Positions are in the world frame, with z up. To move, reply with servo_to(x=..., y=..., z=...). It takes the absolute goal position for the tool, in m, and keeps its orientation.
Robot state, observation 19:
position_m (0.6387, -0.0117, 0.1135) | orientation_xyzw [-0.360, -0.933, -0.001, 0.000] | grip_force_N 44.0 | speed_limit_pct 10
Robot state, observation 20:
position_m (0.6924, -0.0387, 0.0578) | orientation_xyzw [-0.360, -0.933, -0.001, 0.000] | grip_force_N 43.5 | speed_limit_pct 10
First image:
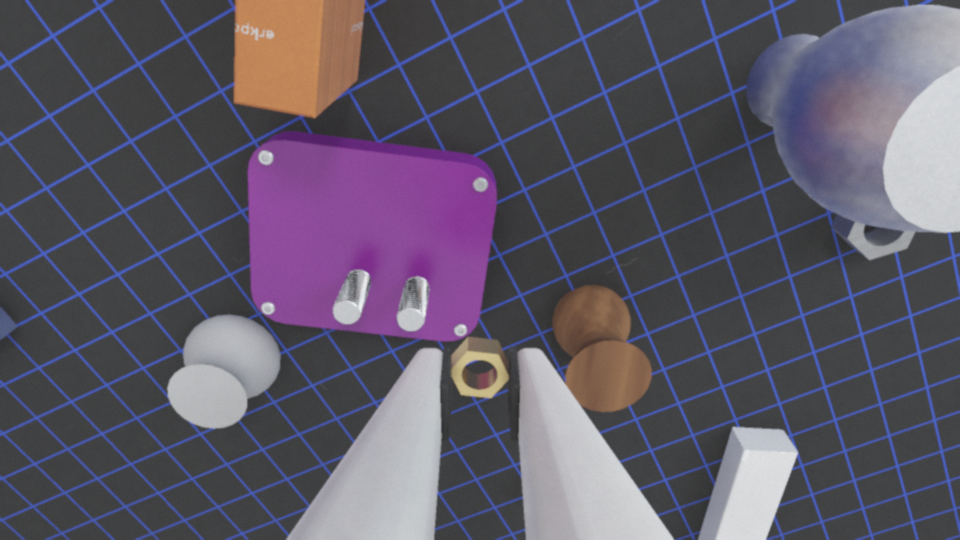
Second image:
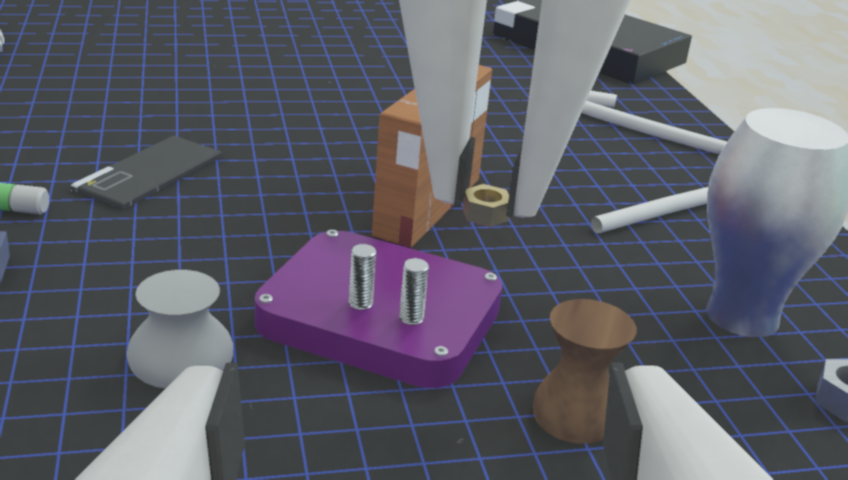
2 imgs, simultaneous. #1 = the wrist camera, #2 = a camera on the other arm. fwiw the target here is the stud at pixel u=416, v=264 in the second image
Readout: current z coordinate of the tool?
0.0578
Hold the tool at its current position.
servo_to(x=0.6924, y=-0.0387, z=0.0578)
